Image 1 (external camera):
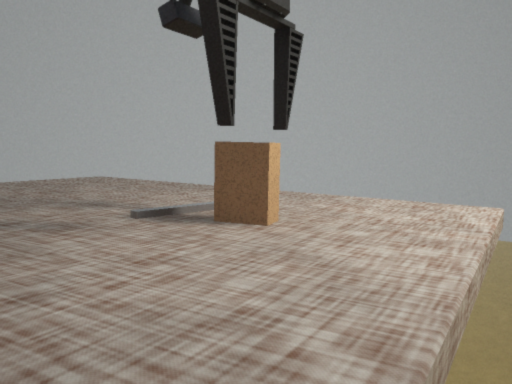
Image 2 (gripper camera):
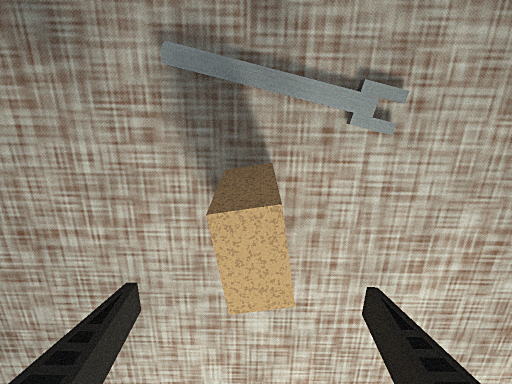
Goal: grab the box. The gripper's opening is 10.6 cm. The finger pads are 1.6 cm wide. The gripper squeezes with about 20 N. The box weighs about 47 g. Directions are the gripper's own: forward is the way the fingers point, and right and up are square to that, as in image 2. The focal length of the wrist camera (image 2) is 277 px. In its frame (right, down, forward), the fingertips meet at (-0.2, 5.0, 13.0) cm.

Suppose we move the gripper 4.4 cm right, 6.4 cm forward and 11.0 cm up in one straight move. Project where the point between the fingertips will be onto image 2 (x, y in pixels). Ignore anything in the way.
(335, 60)

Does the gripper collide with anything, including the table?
No.

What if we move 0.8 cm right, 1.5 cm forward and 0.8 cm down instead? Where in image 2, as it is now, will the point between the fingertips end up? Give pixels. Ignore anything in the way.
(267, 292)

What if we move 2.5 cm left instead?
(198, 297)
